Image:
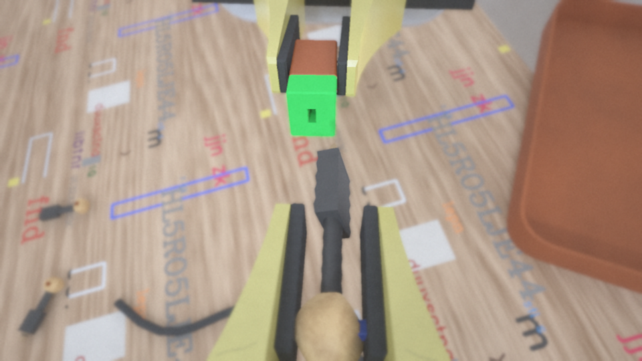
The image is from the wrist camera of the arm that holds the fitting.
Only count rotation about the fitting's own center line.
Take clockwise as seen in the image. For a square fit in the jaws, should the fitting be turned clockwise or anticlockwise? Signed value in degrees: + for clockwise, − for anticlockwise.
14.9
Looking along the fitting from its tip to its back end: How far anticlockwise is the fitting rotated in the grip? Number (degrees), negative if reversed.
-14.9
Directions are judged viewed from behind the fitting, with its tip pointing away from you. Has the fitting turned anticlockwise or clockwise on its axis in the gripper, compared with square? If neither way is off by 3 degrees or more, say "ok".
Anticlockwise
